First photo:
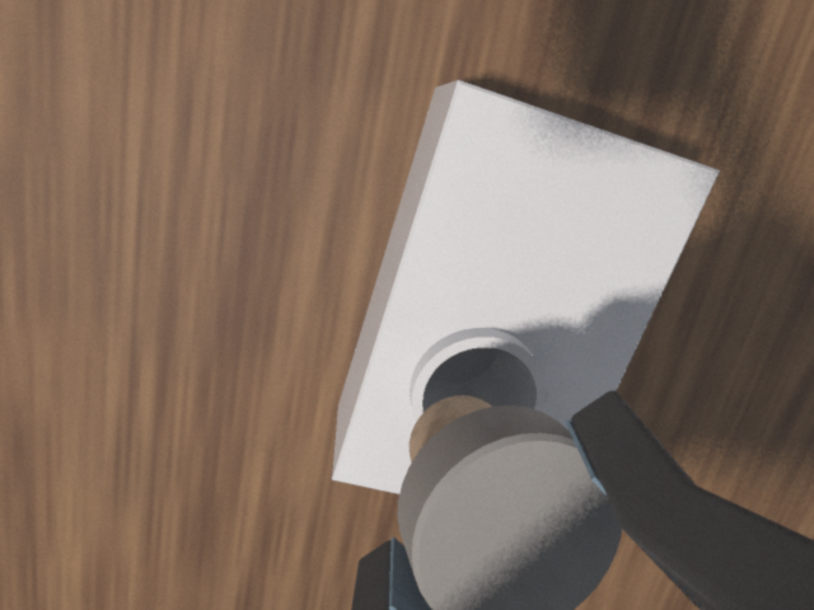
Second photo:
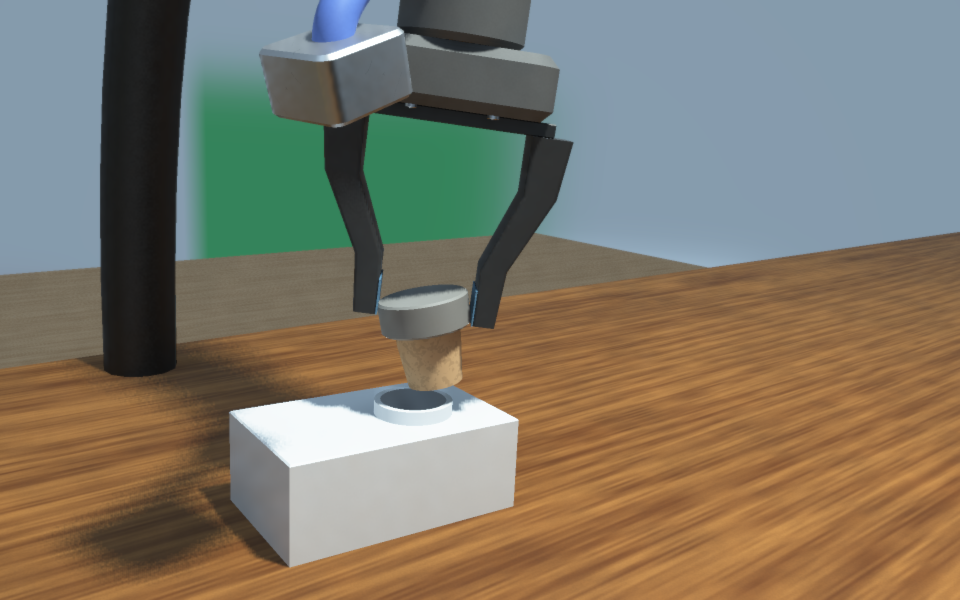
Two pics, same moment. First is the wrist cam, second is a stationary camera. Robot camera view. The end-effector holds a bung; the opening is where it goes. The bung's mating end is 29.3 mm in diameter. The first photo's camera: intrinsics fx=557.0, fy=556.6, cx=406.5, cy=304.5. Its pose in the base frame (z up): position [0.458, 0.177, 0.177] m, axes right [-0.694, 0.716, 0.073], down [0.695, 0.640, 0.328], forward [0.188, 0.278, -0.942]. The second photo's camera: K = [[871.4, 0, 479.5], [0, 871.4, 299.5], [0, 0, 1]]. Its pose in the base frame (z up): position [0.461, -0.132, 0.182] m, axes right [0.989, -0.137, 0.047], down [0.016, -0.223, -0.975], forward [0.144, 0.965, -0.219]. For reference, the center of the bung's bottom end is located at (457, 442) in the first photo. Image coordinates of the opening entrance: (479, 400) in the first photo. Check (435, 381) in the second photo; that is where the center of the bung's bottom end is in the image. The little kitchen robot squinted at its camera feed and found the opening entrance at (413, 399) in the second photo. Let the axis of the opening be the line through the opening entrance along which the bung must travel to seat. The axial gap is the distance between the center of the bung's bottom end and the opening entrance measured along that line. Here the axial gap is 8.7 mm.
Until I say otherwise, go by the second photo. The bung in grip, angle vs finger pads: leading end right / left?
Right
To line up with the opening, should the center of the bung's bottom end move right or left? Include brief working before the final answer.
Leading end at (435, 381), opening at (413, 399)
Gap along the axis ≈ 8.7 mm
Pushed straight in, it lands at (434, 399)
Its miss has a component of 21.5 px right
Scale that way ≈ 2.19 px/mm
Offset = 21.5 / 2.19 = 9.8 mm
Answer: Left
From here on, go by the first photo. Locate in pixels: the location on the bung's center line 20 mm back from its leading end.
(484, 483)
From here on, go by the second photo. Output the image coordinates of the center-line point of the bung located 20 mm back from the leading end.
(428, 339)
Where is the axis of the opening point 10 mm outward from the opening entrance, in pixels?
(414, 378)
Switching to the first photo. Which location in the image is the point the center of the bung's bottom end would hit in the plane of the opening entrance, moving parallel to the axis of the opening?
(452, 424)
